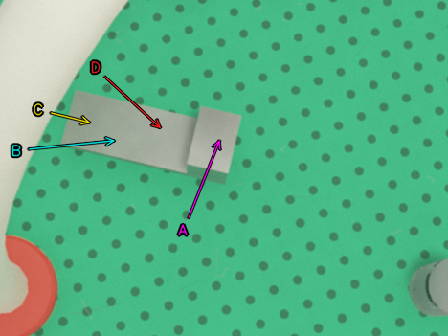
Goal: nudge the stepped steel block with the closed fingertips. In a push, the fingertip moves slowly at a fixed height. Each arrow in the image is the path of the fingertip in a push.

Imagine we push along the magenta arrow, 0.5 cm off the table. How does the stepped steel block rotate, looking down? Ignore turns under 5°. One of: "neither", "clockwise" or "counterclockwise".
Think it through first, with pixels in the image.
The push goes from (188, 217) to (219, 141).
In the image, it goes mostly up.
The center of mass is at (178, 140). Projected to the push's height, it's at (179, 144).
The push's line passes right of the center of mass.
Pushing up, right of the center of mass, turns it counterclockwise.
Answer: counterclockwise
